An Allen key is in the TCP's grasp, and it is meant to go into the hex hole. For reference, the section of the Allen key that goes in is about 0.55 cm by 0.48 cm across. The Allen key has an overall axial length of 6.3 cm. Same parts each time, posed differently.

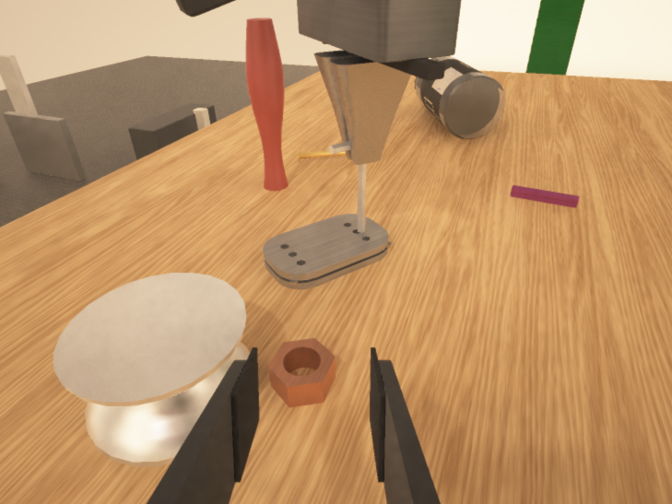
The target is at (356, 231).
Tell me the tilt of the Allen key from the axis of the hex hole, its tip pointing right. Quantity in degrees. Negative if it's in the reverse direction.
0
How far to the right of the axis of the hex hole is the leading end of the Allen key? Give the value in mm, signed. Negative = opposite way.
3.1
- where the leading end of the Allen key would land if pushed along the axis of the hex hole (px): (361, 232)

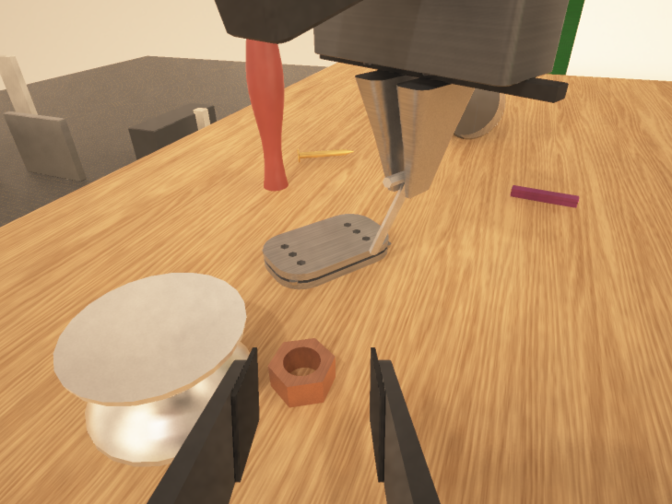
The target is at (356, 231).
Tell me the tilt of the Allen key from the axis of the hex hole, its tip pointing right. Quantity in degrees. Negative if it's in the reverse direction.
-18
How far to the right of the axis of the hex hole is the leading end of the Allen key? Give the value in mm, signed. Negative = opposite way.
10.6
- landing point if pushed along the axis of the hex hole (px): (372, 253)

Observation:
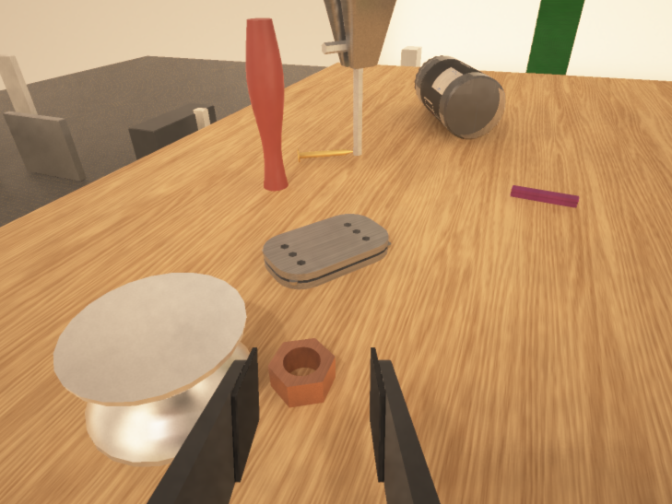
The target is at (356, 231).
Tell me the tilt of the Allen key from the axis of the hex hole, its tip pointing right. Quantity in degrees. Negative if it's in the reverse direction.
0
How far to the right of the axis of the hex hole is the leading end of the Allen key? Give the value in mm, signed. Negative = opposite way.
0.0
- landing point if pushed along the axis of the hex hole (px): (356, 231)

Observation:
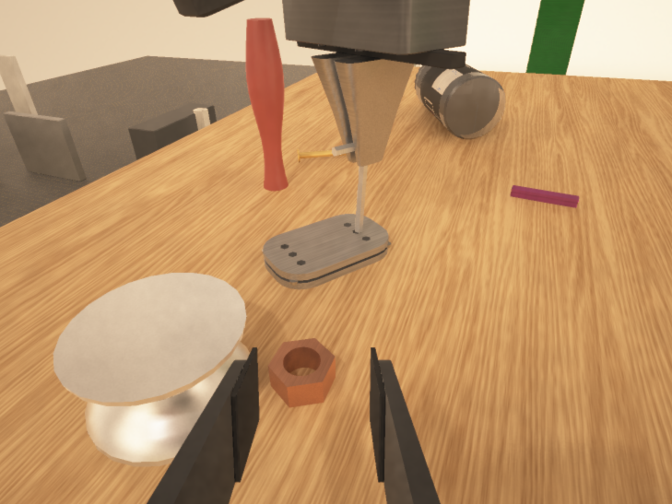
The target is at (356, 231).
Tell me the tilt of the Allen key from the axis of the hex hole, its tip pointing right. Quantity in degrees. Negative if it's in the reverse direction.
-3
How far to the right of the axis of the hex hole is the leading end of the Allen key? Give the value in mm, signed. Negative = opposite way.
1.3
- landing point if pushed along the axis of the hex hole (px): (358, 233)

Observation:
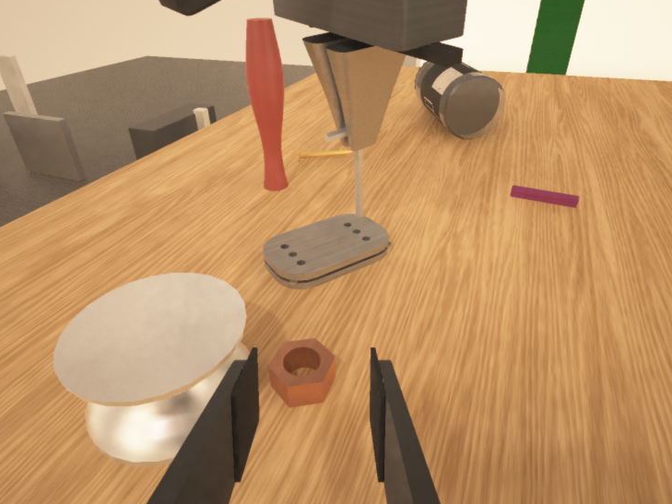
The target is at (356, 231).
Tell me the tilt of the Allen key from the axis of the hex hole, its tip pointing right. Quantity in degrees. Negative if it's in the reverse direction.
2
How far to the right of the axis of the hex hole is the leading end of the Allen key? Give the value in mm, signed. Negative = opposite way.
1.7
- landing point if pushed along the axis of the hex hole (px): (359, 230)

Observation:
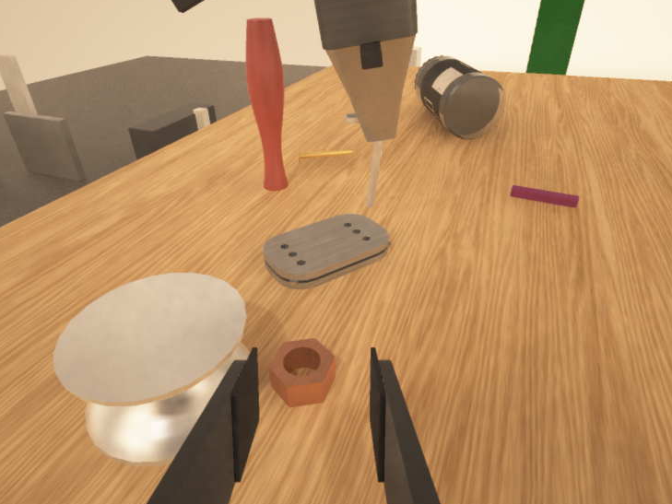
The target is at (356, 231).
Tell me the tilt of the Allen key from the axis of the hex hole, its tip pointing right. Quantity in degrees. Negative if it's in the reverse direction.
-5
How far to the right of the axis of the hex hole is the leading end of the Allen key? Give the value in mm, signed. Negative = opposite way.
8.6
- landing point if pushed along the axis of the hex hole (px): (369, 226)

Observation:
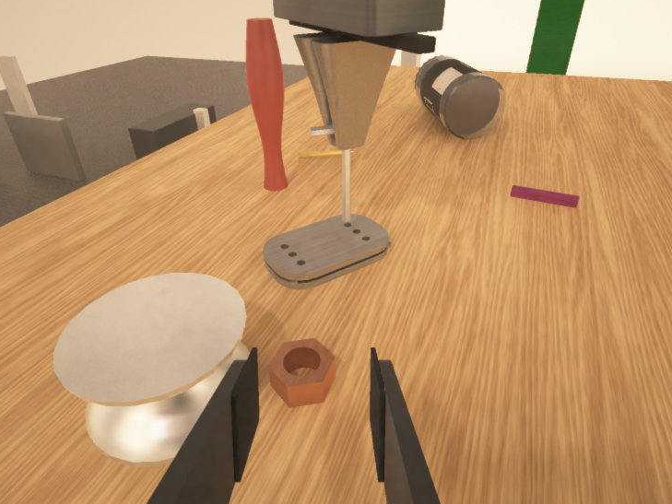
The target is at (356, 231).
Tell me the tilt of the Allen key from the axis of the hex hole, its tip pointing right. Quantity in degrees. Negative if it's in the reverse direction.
0
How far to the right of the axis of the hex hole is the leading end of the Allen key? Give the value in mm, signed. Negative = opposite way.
-6.6
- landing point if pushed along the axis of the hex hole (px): (346, 234)

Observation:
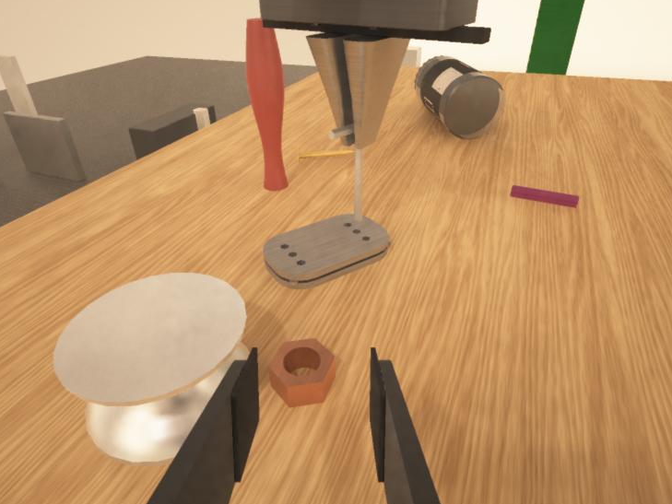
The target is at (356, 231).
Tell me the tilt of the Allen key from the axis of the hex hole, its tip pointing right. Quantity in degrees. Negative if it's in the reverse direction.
0
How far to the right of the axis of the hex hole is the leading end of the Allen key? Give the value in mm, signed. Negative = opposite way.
0.9
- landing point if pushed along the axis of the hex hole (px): (357, 234)
